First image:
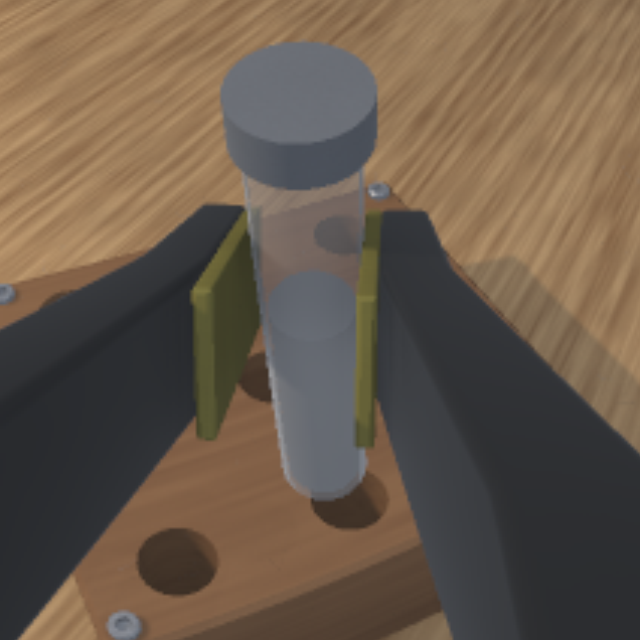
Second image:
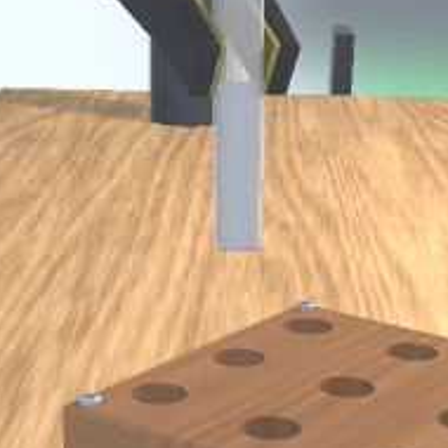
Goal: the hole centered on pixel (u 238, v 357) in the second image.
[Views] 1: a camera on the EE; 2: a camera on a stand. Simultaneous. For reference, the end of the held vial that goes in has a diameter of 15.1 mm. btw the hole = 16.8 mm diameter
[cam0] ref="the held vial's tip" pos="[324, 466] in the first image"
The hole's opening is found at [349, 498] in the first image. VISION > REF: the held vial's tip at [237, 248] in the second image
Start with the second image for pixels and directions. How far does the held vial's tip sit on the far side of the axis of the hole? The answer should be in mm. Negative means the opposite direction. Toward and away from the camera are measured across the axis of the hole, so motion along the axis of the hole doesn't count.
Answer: 14.4
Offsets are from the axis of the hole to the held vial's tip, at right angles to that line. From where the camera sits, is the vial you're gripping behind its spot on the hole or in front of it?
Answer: Behind
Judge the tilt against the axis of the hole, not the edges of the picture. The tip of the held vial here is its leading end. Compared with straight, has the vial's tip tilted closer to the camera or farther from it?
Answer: Closer to the camera.
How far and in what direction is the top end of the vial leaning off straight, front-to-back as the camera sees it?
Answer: 8° away from the camera
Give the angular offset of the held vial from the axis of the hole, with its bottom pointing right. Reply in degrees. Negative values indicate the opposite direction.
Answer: 1
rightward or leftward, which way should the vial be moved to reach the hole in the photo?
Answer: rightward
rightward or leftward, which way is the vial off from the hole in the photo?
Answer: leftward
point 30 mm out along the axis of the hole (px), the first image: [353, 414]
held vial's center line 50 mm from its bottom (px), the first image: [312, 307]
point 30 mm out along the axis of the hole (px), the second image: [241, 264]
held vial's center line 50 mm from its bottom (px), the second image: [238, 83]
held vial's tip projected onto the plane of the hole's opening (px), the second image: [235, 341]
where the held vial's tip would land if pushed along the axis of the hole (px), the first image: [323, 549]
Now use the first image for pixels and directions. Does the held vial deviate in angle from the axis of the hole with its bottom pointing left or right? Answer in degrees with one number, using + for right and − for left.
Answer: 2
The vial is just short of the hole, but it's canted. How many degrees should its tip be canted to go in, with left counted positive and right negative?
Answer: +2°
